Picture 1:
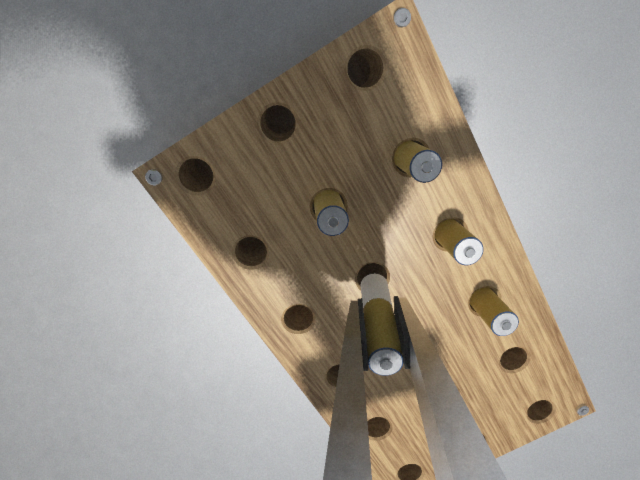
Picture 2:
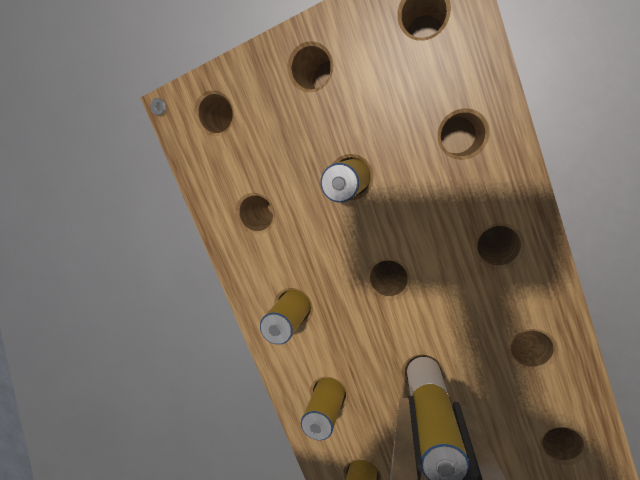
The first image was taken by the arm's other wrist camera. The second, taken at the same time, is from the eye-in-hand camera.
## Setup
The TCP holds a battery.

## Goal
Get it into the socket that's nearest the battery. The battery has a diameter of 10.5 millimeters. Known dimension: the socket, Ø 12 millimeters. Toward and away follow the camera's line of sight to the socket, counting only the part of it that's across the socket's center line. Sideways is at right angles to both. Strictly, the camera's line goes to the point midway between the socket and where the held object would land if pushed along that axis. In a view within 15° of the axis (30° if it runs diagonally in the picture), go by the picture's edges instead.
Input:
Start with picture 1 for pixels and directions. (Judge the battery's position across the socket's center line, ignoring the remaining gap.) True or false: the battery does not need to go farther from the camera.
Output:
True

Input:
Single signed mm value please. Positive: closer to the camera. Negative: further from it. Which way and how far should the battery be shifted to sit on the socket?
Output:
2.0

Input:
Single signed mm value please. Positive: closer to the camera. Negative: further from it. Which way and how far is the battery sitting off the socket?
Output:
-2.0

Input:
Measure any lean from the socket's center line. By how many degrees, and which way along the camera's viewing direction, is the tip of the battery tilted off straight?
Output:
2.1° toward the camera

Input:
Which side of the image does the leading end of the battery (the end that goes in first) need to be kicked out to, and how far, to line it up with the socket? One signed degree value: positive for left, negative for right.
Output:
7.0°

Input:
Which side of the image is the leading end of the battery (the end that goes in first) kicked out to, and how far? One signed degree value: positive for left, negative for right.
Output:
-7.0°
